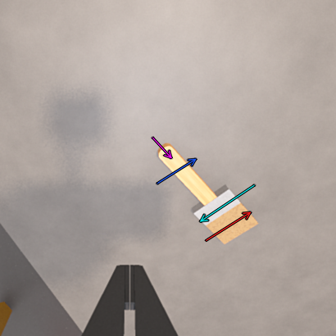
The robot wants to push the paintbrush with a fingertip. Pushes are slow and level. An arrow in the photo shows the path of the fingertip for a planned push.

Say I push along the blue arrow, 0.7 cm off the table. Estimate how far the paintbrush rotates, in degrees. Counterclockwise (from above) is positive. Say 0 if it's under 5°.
-21
